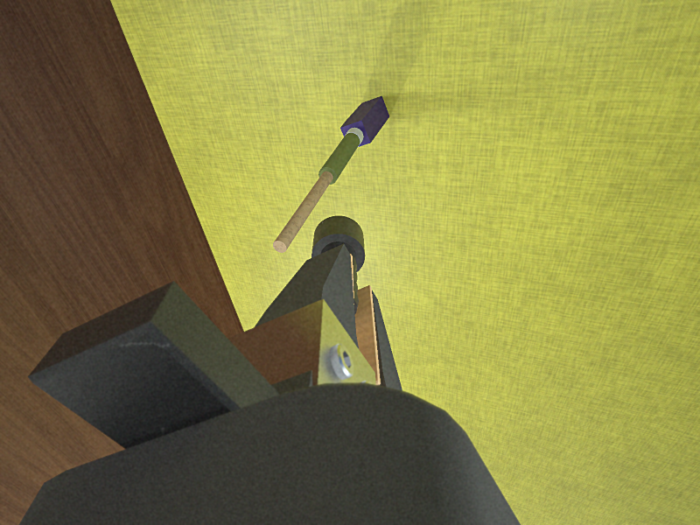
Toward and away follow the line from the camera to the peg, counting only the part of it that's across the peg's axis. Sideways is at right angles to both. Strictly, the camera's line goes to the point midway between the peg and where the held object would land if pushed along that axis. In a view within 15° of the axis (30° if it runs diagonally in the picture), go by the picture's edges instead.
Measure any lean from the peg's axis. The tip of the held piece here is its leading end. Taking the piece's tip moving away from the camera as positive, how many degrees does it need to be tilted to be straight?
-14°

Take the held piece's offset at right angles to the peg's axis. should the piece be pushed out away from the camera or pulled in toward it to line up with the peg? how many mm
pushed out away from the camera, 44.6 mm

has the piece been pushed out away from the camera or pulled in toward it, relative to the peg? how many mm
pulled in toward the camera, 44.6 mm

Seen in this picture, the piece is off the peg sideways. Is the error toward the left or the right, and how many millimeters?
Toward the right, 15.7 mm

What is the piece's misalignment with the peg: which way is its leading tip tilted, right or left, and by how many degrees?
Left, 12 degrees

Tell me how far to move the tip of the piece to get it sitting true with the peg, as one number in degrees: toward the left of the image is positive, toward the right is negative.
-12°
